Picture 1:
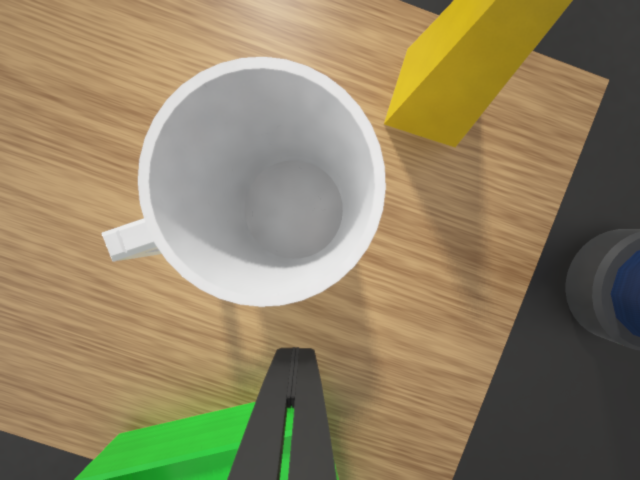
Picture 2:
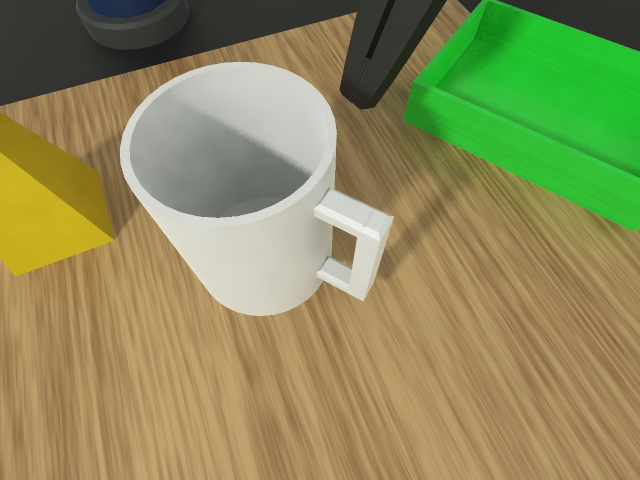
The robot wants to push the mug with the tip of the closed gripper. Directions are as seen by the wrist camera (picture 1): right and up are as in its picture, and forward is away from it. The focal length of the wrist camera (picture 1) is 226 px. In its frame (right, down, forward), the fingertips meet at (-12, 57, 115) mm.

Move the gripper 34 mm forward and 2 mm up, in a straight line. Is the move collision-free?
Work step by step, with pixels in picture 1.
Path of the gripper's tip: (296, 352) to (301, 324)
Height above the table: 65 mm to 30 mm
Nothing is in the way.
Answer: Yes.

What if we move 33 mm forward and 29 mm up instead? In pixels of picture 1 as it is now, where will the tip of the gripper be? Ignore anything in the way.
(301, 282)

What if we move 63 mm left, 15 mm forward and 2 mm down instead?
(188, 343)
